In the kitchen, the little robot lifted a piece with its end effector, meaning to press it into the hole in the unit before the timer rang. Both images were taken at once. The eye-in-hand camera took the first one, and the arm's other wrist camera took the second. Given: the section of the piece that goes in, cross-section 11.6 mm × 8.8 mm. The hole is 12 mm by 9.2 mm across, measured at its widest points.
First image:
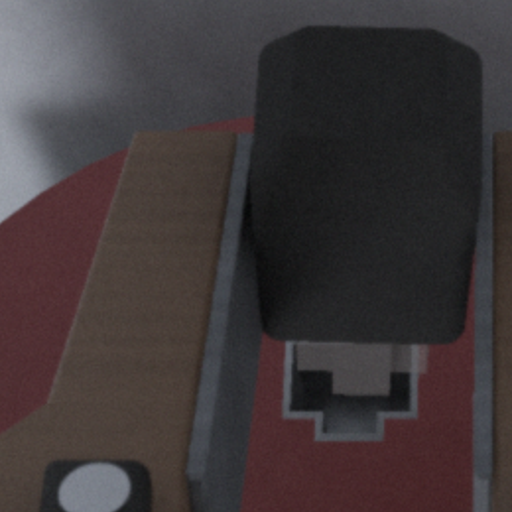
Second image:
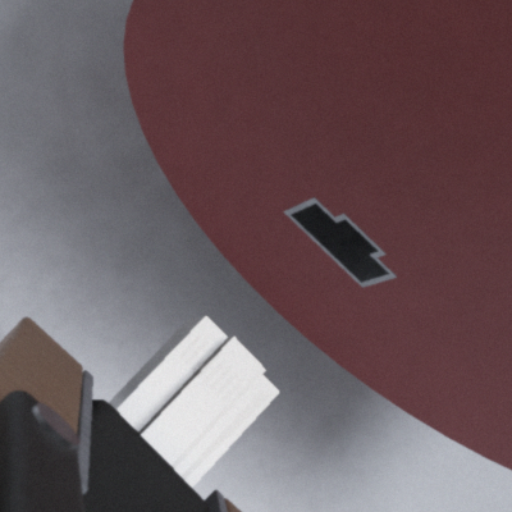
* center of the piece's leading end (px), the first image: (363, 338)
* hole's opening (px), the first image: (351, 377)
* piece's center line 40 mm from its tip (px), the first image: (368, 123)
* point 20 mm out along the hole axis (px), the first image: (338, 310)
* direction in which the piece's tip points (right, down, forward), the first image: [-0.06, 0.57, 0.82]
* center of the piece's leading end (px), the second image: (234, 353)
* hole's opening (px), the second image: (339, 243)
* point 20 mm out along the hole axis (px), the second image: (239, 371)
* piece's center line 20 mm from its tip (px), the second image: (110, 485)
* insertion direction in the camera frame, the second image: [0.62, -0.72, 0.33]
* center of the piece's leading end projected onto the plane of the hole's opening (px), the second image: (335, 226)
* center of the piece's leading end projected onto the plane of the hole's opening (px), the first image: (373, 403)
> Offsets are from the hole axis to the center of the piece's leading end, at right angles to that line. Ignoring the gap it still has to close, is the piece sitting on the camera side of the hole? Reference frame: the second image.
Yes
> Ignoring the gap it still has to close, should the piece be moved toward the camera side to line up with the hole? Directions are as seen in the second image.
No
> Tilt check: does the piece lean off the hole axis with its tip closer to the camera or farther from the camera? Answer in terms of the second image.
closer
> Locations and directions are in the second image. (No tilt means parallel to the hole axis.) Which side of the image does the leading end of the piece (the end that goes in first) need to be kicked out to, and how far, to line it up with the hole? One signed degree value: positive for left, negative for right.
4.5°
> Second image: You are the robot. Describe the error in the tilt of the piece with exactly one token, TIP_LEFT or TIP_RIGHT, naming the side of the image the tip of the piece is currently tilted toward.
TIP_RIGHT
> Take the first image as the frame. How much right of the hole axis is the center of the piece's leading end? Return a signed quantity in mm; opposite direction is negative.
1.8
